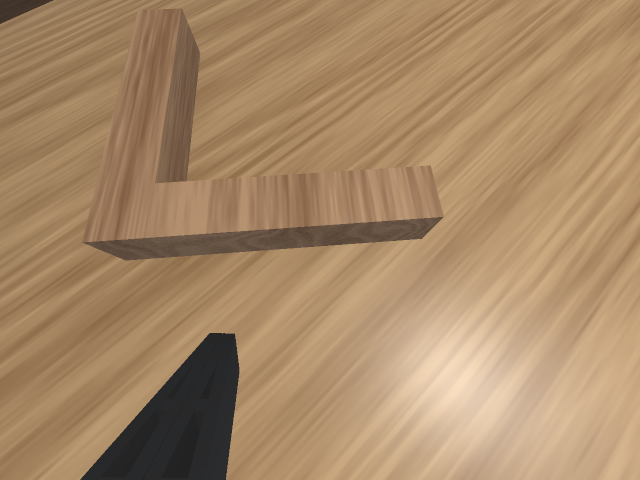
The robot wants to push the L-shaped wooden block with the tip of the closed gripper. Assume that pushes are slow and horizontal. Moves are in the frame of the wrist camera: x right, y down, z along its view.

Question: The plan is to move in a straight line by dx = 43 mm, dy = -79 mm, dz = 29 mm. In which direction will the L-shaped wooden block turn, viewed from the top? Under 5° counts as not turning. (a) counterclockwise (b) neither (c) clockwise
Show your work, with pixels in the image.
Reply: The push goes from (225, 352) to (343, 151).
In the image, it goes mostly up.
The center of mass is at (216, 161).
The push's line passes right of the center of mass.
Pushing up, right of the center of mass, turns it counterclockwise.
Answer: a

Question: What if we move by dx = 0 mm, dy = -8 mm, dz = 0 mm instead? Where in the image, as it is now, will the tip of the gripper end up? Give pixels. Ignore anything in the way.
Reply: (225, 328)

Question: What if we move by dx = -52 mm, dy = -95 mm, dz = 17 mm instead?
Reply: (110, 102)

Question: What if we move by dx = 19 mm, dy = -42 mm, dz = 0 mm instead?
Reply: (280, 229)

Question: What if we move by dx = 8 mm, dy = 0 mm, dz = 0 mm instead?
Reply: (247, 352)
